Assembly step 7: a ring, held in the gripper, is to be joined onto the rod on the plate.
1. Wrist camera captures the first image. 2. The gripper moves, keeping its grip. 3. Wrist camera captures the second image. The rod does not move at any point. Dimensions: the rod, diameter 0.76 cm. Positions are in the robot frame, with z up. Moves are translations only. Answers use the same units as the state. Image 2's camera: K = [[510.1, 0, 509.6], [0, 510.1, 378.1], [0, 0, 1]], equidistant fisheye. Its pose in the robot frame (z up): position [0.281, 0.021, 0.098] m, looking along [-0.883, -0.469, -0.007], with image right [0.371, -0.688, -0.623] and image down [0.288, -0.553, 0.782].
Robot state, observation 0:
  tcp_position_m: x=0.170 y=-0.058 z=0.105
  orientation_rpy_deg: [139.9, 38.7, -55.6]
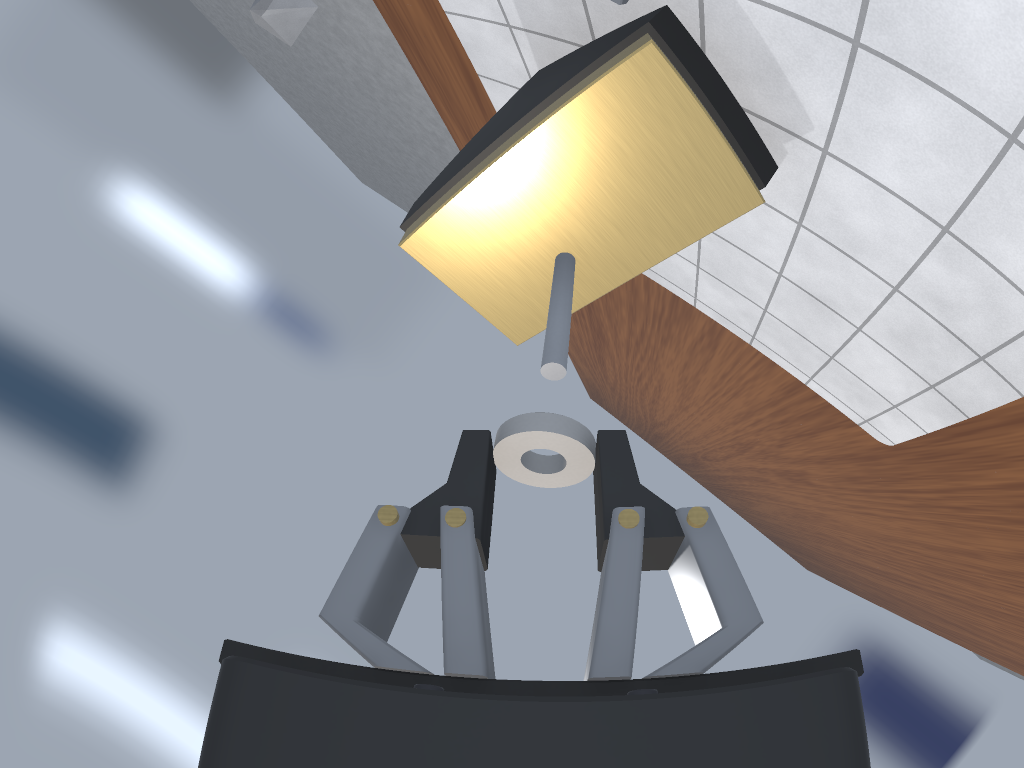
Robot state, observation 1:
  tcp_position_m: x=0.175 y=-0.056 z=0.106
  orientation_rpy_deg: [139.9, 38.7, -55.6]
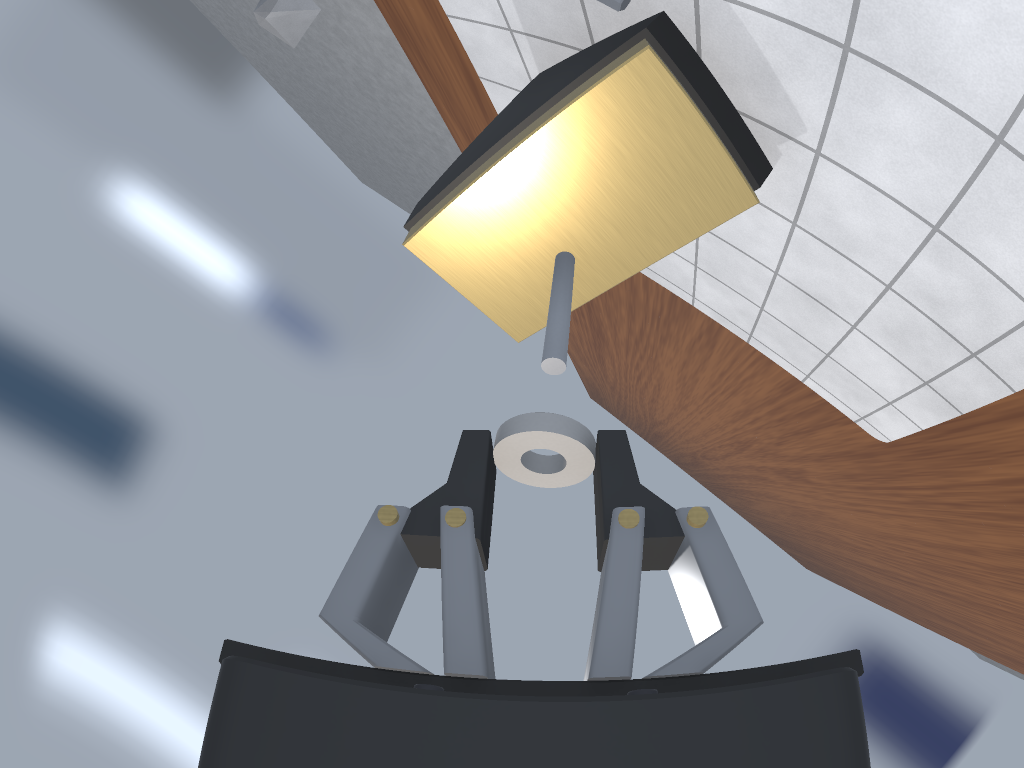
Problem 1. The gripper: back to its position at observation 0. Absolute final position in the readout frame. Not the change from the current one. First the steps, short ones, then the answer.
Now at x=0.175 y=-0.056 z=0.106
Move by x=-0.005 y=-0.002 z=-0.001
x: 0.175 - 0.005 = 0.170
y: -0.056 - 0.002 = -0.058
z: 0.106 - 0.001 = 0.105
Final answer: x=0.170 y=-0.058 z=0.105
